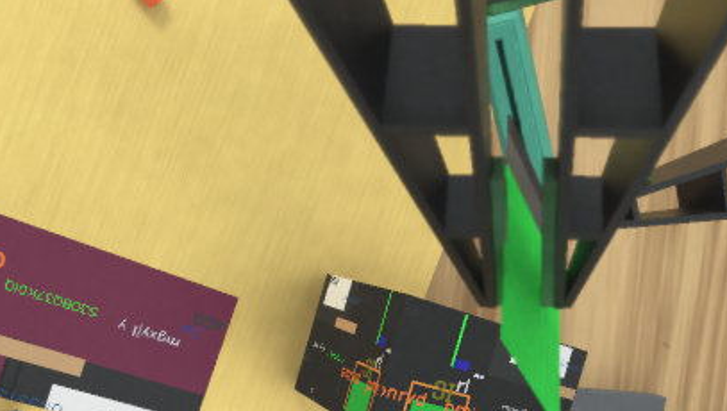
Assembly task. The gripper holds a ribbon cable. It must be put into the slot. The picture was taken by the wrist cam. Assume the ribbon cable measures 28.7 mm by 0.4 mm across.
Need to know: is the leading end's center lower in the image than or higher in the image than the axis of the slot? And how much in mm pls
5.5 mm lower

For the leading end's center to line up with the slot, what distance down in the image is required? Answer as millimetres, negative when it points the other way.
-5.5

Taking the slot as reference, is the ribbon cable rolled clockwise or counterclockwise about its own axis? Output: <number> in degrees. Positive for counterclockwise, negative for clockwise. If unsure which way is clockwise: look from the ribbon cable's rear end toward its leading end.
+3

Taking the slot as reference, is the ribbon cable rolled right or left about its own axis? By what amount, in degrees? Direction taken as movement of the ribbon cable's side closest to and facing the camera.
3° left

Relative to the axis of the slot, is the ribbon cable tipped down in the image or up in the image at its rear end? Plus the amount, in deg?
38° down

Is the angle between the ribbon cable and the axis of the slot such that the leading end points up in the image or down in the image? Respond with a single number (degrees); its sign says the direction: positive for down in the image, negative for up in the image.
-38

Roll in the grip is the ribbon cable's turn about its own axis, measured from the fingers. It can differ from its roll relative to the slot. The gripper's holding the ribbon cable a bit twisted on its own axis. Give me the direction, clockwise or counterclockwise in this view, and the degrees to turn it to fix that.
Clockwise, 17°

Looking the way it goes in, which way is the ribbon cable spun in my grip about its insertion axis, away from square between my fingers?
Counterclockwise

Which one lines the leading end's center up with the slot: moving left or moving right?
Left

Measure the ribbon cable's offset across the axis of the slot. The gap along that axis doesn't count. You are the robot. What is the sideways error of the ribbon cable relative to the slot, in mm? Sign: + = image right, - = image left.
+3.7 mm
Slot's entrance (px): (517, 125)
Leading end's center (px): (536, 176)
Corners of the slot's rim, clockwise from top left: (495, 42), (501, 40), (537, 204), (532, 205)
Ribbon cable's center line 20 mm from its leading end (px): (534, 276)
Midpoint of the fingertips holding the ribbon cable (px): (525, 297)

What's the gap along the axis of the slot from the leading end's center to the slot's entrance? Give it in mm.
Hard to tell when looking along the axis: about 12 to 31 mm. A look from the side would settle it.
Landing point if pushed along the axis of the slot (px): (537, 157)
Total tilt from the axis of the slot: 38°
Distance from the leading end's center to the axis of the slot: 6.6 mm
